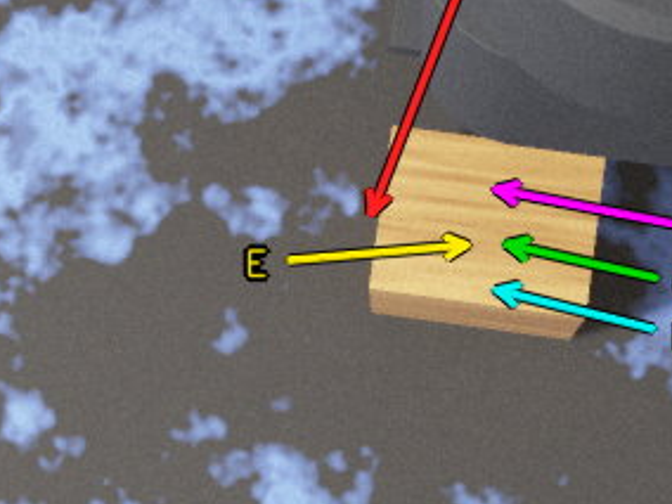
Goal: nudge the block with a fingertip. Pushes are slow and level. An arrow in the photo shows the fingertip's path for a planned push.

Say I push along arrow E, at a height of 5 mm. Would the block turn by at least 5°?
No
